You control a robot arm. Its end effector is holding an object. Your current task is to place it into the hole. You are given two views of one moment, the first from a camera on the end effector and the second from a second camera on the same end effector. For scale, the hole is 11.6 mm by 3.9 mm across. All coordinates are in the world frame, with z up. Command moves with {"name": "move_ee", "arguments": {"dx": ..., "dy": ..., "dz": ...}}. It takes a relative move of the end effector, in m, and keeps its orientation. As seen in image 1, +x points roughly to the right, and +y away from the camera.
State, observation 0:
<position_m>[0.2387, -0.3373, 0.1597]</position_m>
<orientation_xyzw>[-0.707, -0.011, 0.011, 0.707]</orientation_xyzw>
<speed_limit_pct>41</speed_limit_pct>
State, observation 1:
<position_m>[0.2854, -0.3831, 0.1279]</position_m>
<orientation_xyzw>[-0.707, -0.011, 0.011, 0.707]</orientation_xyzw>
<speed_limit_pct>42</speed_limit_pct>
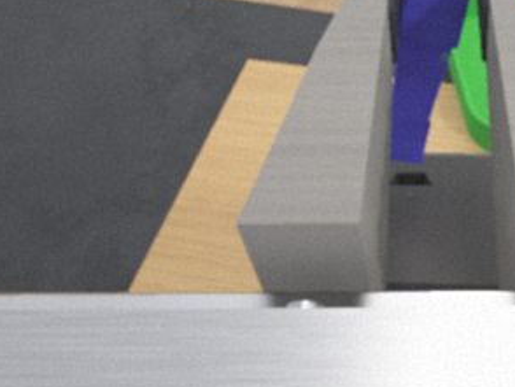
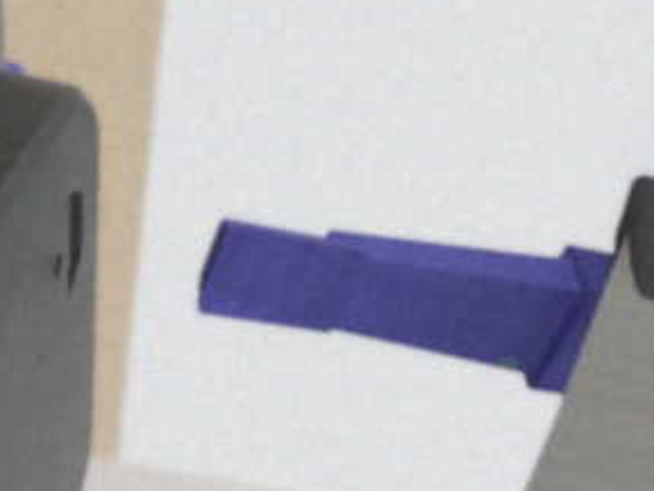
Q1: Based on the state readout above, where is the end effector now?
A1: [0.2854, -0.3831, 0.1279]

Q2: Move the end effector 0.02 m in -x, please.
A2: {"name": "move_ee", "arguments": {"dx": -0.0200, "dy": 0.0000, "dz": 0.0000}}

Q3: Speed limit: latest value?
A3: 42%

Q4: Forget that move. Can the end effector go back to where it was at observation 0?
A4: {"name": "move_ee", "arguments": {"dx": -0.0467, "dy": 0.0458, "dz": 0.0318}}
